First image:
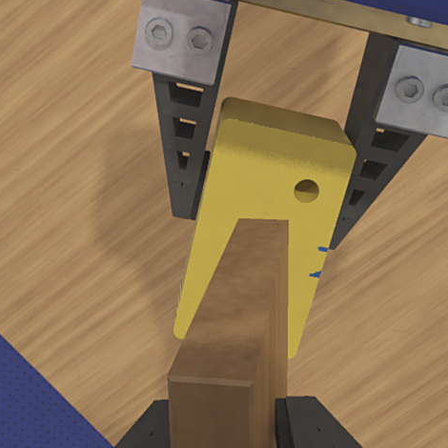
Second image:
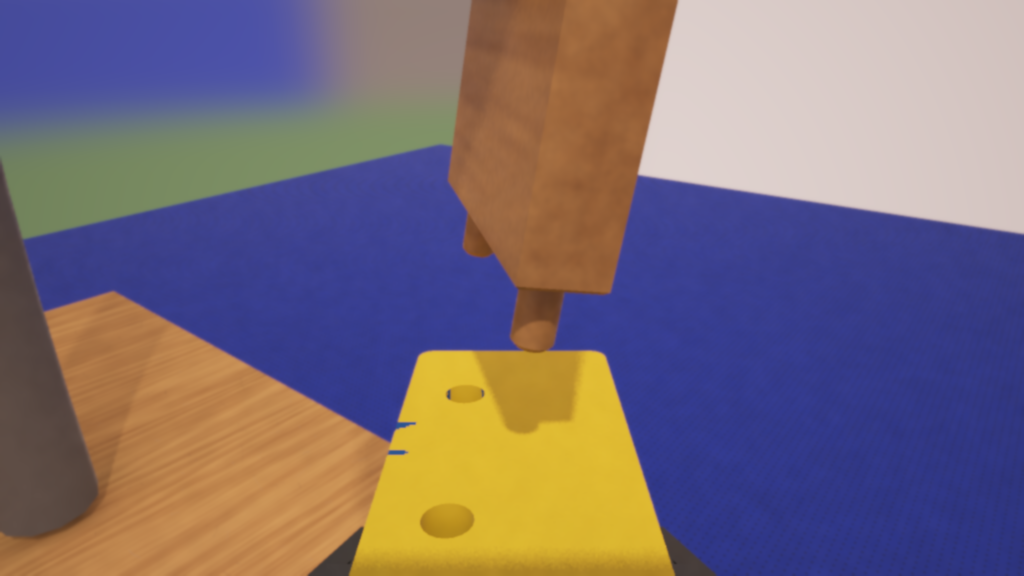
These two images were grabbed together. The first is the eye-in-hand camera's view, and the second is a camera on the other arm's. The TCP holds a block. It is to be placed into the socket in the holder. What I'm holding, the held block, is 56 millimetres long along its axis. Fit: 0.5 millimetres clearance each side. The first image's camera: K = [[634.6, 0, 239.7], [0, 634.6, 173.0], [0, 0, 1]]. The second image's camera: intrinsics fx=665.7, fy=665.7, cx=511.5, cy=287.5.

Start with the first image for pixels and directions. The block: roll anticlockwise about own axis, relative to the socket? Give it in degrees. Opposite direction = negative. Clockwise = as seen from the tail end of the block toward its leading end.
14
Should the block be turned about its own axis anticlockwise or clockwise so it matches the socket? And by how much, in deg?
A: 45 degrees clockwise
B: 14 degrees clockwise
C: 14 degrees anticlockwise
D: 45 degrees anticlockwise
B
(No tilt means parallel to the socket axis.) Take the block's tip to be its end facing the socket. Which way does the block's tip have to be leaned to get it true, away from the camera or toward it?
Toward
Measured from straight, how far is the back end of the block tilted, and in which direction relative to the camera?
5°, toward the camera
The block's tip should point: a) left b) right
a
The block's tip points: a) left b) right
b
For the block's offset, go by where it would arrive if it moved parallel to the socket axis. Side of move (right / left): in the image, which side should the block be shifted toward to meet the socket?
Right
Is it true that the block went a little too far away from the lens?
Yes
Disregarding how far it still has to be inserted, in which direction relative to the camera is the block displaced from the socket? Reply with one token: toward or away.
away
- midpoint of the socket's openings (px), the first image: [290, 247]
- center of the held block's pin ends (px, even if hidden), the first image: [268, 298]
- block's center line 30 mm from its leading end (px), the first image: [247, 391]
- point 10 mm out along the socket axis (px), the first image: [294, 269]
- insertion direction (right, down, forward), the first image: [-0.01, -0.32, 0.95]
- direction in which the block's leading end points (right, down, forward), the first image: [0.14, -0.25, 0.96]
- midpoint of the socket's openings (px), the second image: [457, 446]
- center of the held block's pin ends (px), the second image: [500, 292]
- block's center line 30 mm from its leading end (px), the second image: [548, 7]
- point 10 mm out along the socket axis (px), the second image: [455, 368]
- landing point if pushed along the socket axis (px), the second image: [501, 432]
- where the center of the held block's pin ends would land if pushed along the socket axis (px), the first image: [264, 256]
